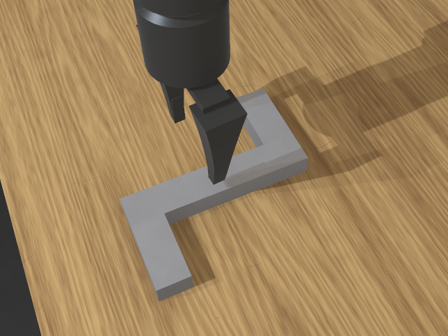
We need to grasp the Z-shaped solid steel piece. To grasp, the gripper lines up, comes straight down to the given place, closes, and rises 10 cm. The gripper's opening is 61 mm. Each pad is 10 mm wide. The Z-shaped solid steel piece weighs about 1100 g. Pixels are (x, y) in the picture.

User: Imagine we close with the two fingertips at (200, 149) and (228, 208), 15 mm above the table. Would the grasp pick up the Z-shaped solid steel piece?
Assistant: Yes.
